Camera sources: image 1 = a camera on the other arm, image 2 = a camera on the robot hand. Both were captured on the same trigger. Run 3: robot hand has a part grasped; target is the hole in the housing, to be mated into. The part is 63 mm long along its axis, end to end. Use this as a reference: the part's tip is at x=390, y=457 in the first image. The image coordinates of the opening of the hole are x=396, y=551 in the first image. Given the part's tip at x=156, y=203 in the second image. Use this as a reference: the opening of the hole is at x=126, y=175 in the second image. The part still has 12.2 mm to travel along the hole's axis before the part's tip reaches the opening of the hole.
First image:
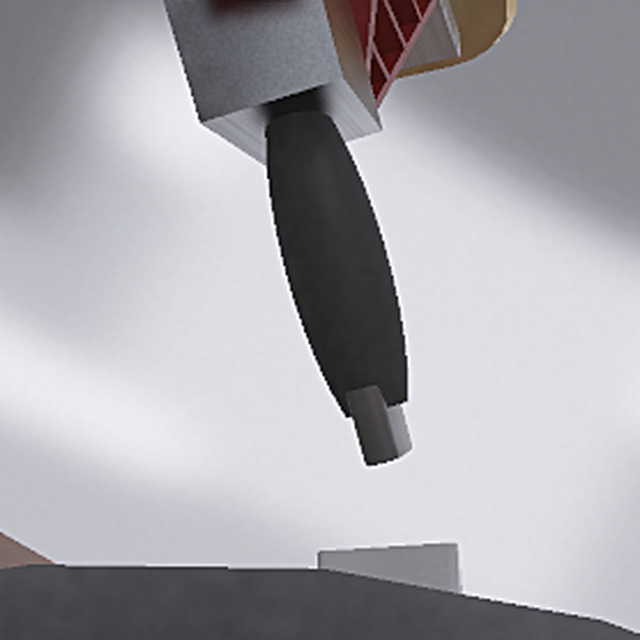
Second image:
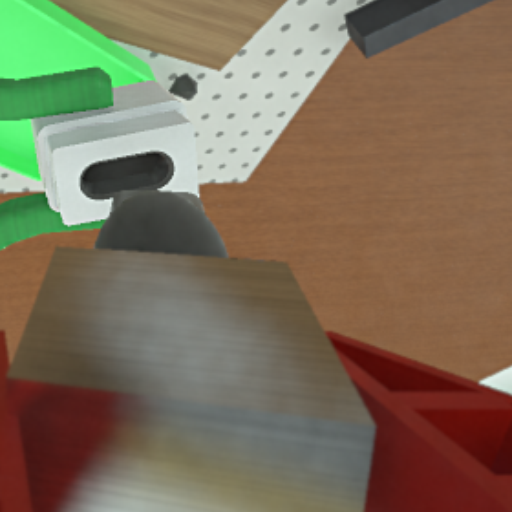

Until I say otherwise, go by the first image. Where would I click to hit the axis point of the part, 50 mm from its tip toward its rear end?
x=278, y=48
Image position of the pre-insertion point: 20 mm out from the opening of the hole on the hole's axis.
x=387, y=395
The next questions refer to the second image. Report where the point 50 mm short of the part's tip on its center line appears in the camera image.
x=164, y=388
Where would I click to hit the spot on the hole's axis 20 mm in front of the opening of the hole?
x=161, y=230
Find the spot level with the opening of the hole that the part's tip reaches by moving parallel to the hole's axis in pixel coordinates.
x=135, y=173
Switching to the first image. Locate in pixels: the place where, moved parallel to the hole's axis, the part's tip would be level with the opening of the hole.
x=396, y=551
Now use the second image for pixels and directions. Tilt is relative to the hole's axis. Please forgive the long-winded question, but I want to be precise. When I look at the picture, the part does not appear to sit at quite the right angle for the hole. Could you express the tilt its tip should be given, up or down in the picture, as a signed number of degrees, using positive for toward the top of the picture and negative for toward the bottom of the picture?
+7°
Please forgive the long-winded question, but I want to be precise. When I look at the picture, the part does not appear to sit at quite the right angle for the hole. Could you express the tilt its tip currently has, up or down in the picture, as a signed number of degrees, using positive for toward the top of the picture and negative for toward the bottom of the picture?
-7°
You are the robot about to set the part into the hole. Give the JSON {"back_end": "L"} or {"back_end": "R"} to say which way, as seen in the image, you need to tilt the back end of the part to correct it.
{"back_end": "R"}
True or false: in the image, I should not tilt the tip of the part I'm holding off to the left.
False
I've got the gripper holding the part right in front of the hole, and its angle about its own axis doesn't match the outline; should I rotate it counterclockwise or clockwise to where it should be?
Rotate it 8° counterclockwise.
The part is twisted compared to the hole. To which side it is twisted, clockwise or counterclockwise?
Clockwise
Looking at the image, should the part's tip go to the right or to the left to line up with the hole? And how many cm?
left, 0.16 cm
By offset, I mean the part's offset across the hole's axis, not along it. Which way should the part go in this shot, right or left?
It should go left.
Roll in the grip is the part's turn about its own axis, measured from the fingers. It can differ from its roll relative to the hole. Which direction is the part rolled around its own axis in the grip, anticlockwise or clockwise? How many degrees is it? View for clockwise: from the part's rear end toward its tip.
anticlockwise, 2°
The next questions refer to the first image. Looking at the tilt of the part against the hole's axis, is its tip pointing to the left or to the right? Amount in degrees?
right, 12°
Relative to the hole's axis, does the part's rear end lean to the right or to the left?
left
